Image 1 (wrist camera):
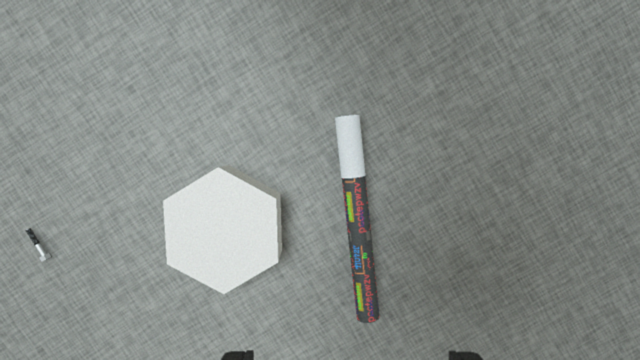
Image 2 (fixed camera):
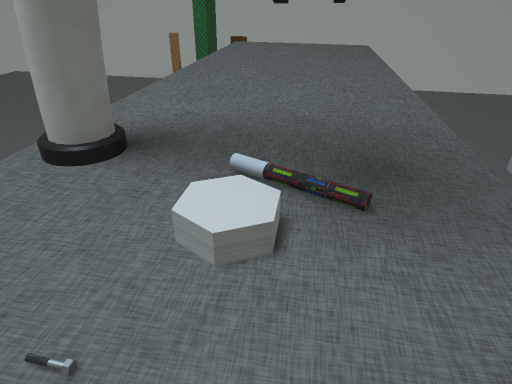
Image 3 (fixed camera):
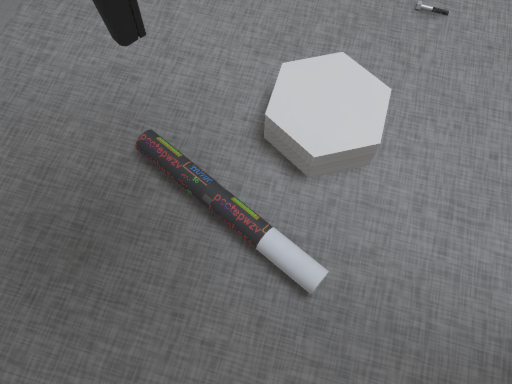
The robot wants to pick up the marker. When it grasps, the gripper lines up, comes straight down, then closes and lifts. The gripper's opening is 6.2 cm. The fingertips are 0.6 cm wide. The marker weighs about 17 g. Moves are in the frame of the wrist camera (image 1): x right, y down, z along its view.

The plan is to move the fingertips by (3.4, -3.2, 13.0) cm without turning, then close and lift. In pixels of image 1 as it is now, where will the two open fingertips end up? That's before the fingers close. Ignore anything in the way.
(339, 217) and (434, 218)

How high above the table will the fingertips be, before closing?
1.8 cm

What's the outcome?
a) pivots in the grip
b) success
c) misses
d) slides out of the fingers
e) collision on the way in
c
